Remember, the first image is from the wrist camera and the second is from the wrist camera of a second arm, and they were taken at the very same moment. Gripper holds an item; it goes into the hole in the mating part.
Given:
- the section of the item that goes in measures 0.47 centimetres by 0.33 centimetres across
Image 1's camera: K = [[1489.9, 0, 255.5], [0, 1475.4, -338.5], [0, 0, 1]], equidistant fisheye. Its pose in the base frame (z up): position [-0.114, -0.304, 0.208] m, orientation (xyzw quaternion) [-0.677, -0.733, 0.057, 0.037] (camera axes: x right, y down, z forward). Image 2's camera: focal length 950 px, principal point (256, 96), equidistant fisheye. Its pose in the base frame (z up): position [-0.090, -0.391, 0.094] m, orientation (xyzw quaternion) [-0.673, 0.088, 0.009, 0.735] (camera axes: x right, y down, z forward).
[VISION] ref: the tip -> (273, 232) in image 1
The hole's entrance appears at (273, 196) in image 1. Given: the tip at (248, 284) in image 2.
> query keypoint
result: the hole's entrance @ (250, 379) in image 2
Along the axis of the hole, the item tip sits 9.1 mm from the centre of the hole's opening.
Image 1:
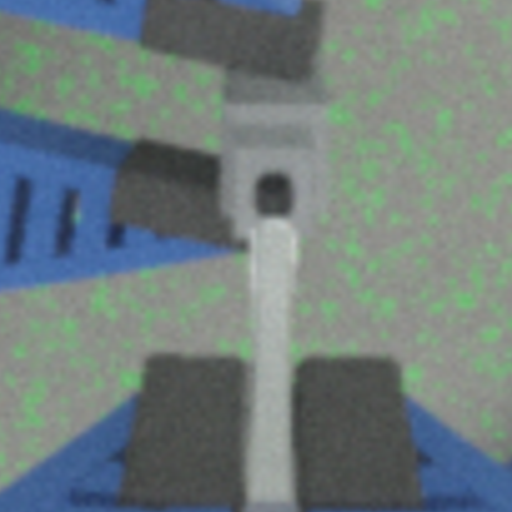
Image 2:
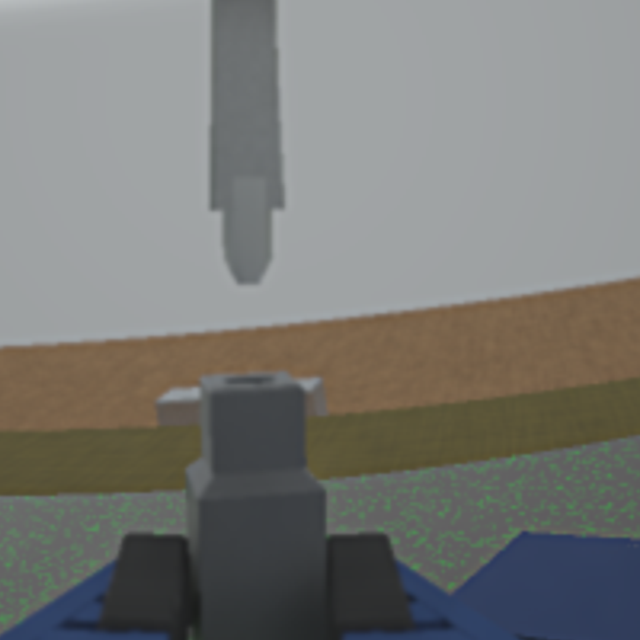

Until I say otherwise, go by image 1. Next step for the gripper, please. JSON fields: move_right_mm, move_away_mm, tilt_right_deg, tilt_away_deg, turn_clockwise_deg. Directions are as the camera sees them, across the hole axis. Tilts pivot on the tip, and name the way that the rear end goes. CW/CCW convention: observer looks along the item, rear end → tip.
{"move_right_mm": 0.0, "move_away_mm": 0.0, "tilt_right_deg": 0, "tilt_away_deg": 0, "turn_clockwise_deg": 0}
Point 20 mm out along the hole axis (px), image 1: (272, 283)
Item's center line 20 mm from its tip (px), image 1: (272, 332)
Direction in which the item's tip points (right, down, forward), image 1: [0.01, 0.01, 1.00]
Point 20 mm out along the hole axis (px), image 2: (246, 168)
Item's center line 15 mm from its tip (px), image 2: (245, 124)
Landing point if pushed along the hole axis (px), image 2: (250, 379)
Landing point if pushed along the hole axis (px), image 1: (273, 196)
